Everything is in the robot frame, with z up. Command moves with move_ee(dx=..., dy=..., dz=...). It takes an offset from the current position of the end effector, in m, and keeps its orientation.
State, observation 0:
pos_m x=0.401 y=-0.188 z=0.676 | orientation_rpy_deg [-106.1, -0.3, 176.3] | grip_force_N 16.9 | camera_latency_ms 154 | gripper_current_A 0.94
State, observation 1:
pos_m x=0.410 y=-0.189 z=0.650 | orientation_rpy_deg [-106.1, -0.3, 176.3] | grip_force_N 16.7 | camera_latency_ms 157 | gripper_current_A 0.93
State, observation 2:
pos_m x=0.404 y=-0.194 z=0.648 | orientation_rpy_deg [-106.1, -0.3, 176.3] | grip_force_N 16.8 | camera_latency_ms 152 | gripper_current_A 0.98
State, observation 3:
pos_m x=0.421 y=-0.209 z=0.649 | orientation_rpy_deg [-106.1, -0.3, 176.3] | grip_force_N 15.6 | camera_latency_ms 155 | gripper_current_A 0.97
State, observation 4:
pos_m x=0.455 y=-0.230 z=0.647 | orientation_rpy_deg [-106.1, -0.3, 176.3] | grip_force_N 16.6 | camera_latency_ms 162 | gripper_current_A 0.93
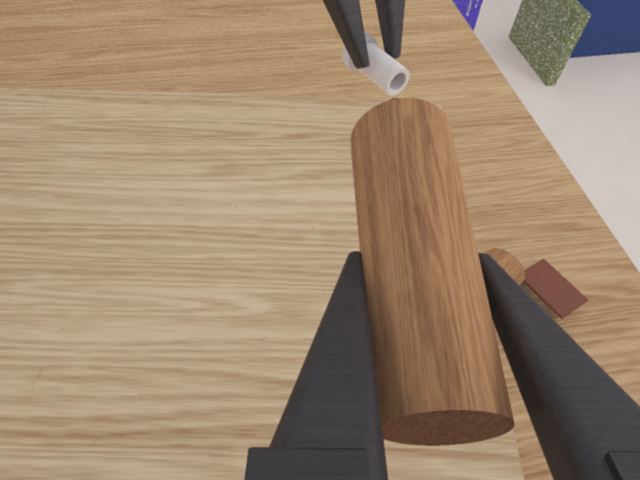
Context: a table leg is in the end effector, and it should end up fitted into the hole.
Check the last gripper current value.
0.93 A

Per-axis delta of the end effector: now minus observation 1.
x=0.045 y=-0.041 z=-0.003
